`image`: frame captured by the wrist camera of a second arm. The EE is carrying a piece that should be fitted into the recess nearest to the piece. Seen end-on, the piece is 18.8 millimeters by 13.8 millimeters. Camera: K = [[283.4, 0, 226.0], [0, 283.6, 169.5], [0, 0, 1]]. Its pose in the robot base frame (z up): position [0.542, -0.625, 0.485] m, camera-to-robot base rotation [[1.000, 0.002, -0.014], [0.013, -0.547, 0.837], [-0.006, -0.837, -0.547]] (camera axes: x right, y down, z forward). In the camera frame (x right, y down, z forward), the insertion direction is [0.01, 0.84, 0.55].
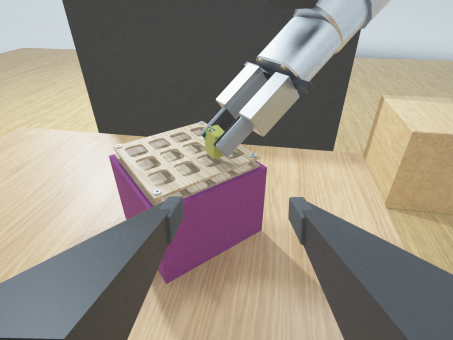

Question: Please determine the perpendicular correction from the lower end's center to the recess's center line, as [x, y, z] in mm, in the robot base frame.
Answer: [-4.1, -0.9, 0.0]
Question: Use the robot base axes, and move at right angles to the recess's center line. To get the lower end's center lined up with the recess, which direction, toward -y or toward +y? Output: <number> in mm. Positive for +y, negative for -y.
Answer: -0.9
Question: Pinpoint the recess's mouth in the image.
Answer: (210, 159)
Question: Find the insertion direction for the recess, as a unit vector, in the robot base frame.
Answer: [0.00, 0.00, -1.00]
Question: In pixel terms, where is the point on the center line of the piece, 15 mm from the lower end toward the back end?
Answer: (215, 141)
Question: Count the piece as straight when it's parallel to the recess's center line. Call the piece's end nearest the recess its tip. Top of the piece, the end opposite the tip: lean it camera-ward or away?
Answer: Away
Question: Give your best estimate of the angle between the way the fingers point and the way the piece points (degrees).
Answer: 50
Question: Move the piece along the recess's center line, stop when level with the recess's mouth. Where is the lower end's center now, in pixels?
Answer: (214, 159)
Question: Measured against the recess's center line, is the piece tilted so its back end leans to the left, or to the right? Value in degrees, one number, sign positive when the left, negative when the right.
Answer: -7
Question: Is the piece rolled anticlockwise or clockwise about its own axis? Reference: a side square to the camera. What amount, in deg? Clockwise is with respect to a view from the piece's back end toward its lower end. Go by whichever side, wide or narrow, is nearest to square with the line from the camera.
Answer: 34° anticlockwise
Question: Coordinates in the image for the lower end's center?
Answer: (213, 153)
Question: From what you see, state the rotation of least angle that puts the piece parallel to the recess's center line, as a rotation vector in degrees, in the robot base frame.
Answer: [-7, -8, 0]
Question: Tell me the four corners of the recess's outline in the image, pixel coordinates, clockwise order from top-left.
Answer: (195, 157), (211, 152), (225, 161), (208, 168)
